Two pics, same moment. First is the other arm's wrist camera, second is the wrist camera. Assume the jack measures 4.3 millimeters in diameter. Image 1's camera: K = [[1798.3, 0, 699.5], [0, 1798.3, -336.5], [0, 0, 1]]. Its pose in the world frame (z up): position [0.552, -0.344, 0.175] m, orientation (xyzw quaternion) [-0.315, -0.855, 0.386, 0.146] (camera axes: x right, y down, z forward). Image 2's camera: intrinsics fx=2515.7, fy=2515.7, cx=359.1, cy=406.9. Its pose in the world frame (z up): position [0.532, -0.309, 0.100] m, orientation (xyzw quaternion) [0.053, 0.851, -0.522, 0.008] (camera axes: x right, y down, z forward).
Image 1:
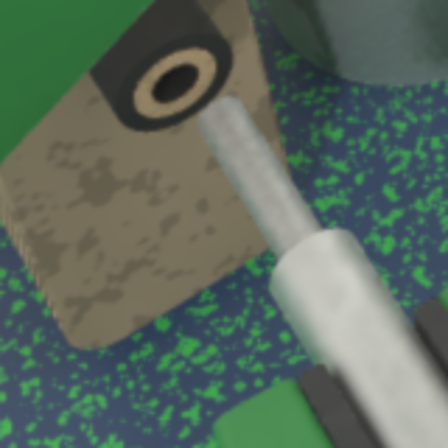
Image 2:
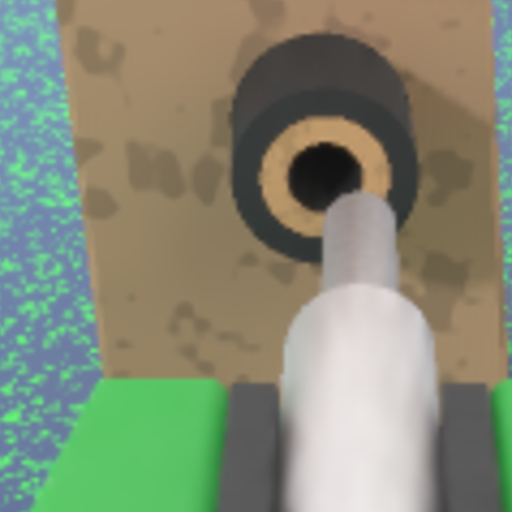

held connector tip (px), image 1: (216, 110)
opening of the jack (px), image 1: (175, 83)
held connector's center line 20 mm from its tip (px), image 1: (325, 283)
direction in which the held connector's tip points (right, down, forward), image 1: [-0.59, -0.51, 0.63]
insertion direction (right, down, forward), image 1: [-0.62, -0.52, 0.59]
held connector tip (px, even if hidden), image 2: (359, 221)
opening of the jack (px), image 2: (325, 178)
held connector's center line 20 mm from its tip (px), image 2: (359, 370)
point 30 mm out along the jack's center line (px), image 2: (342, 420)
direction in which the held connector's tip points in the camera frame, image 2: [0.00, -0.43, 0.91]
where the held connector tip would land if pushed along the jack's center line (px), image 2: (357, 196)
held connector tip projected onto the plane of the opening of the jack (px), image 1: (196, 81)

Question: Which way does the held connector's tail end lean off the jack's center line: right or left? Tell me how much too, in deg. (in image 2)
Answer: 2 degrees left

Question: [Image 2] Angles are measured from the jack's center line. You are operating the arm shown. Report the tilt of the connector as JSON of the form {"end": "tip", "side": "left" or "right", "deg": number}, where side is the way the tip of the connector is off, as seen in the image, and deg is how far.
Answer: {"end": "tip", "side": "right", "deg": 2}

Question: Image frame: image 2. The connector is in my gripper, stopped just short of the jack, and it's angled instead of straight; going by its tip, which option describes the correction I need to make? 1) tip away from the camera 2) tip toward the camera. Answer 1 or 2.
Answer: 2

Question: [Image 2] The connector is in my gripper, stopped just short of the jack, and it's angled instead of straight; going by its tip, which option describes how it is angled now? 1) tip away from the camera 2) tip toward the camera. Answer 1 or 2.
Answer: 1

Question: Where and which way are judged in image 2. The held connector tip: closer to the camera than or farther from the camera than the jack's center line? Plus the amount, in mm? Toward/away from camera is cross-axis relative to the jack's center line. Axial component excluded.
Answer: 1 mm farther

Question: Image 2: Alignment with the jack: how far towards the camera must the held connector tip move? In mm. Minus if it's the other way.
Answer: 1

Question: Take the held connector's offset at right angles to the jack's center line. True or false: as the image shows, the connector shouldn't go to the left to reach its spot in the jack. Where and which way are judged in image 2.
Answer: False

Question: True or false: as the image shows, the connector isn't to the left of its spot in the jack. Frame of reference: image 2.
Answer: True
